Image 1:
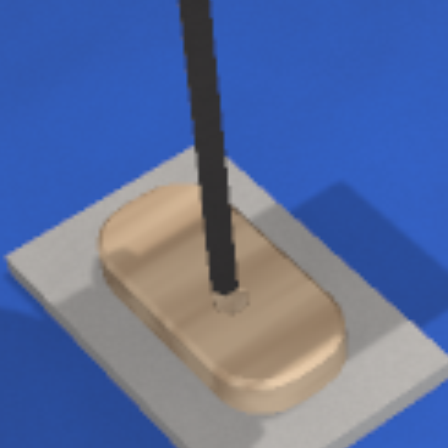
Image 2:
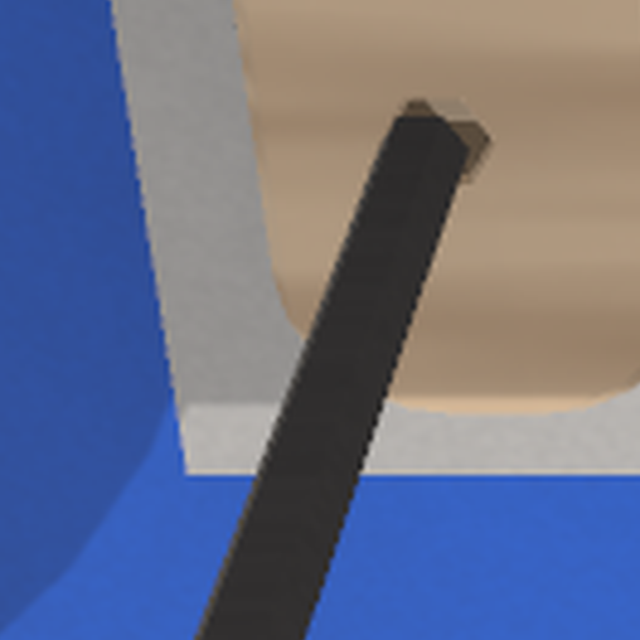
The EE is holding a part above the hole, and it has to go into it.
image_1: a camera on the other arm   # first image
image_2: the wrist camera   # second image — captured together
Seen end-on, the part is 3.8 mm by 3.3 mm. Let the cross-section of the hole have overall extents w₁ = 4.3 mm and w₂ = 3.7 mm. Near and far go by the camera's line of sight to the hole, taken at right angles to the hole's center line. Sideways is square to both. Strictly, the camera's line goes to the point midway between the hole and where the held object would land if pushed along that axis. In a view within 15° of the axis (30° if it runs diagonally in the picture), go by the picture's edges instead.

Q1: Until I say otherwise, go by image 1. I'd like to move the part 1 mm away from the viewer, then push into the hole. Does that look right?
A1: No. That move goes the wrong way. Tilt the part's tail end 2 degrees to the left, pivoting on its leading end. Move the part 1 mm toward the viewer. Then slide it straight in.
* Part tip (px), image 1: (224, 286)
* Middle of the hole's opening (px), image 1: (230, 299)
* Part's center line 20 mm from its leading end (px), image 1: (212, 172)
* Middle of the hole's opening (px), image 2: (438, 141)
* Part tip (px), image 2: (424, 147)
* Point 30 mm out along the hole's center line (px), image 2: (237, 614)
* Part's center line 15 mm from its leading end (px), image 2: (345, 369)
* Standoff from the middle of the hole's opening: 2 mm
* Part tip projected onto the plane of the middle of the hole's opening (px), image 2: (435, 123)
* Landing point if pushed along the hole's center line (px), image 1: (226, 295)
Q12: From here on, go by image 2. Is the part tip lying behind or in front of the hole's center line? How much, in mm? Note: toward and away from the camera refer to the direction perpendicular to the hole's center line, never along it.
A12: In front, 1 mm
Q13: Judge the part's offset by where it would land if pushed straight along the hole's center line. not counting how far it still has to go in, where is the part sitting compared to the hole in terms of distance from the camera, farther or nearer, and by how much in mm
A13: nearer, 1 mm
